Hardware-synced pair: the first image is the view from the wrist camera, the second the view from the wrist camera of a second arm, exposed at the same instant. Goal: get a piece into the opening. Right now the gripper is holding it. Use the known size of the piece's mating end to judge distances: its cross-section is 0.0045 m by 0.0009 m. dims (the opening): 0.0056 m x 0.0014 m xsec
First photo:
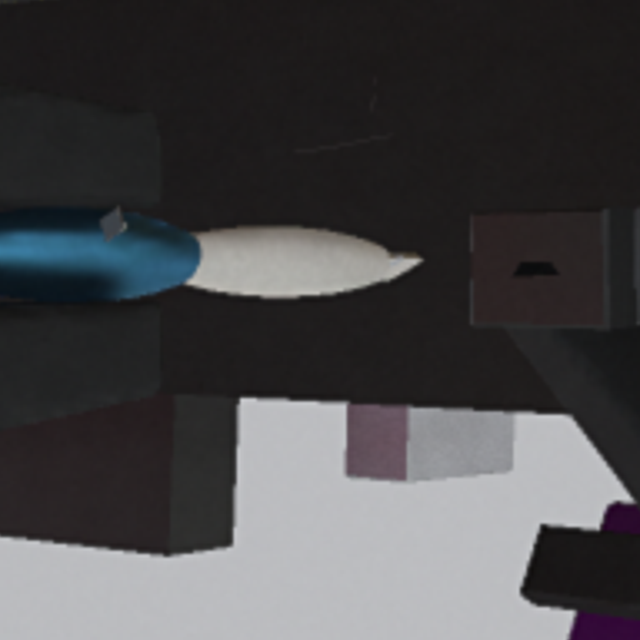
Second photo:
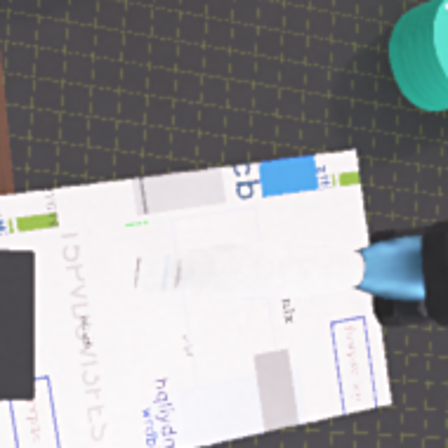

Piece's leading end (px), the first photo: (405, 265)
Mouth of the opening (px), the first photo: (535, 268)
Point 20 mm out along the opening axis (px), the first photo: (413, 276)
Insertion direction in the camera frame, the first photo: [0.56, -0.02, 0.83]
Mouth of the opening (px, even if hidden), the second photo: (24, 325)
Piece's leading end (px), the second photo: (137, 272)
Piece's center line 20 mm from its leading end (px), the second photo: (295, 270)
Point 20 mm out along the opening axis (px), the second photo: (196, 325)
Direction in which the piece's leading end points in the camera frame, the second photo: [-0.95, 0.03, -0.30]
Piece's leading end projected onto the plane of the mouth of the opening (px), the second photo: (23, 270)
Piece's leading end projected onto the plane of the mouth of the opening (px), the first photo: (484, 261)
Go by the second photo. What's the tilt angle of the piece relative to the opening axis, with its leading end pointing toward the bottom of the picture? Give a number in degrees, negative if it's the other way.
1
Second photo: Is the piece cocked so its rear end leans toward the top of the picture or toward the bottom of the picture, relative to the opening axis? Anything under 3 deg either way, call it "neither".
neither
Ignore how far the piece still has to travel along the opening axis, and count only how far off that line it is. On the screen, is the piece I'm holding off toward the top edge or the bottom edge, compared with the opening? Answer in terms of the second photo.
top
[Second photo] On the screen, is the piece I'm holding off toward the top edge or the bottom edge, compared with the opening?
top
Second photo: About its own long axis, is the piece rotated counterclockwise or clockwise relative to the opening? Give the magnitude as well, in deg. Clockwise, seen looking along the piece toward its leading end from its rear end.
25 deg counterclockwise
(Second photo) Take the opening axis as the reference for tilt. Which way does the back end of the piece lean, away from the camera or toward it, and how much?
Away from the camera, 3 degrees.
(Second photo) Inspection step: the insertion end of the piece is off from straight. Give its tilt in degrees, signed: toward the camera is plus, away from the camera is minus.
3°
